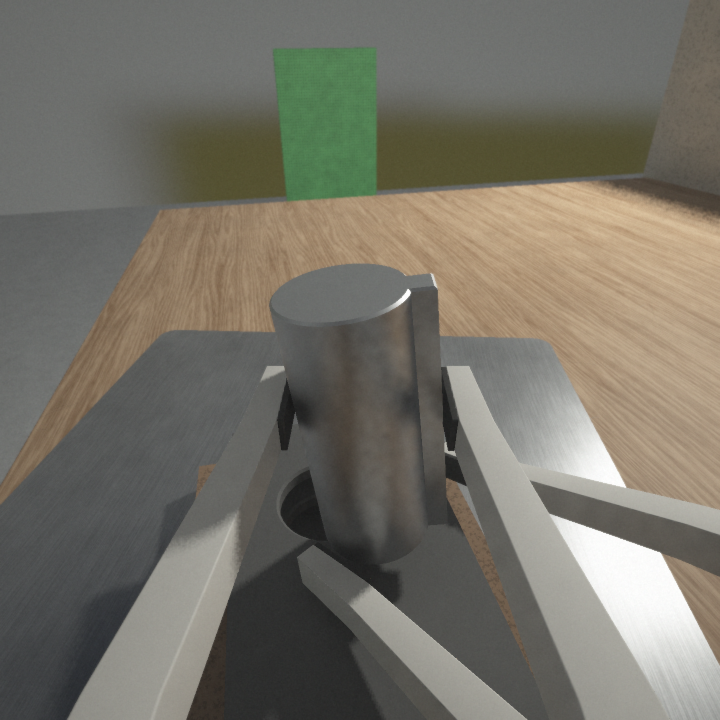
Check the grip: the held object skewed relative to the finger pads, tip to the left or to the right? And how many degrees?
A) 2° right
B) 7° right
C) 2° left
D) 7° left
B
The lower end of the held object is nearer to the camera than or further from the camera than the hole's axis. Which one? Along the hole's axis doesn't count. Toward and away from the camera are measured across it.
nearer
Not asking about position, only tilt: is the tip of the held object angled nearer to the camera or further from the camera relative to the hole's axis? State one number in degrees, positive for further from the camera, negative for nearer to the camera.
1
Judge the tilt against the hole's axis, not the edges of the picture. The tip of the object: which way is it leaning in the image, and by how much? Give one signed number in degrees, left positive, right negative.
-6°
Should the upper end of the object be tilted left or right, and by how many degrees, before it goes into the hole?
Right, 6 degrees
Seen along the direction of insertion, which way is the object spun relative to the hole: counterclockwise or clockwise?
It's spun clockwise.
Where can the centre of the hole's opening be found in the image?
x=328, y=498
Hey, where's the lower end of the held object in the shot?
x=376, y=519
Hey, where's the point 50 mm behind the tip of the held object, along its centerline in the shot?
x=357, y=401
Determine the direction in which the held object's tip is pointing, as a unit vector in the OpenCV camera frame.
[0.12, 0.84, 0.53]
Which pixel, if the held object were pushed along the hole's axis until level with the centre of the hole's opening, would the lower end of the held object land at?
x=376, y=542
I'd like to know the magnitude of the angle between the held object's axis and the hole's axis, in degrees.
6°
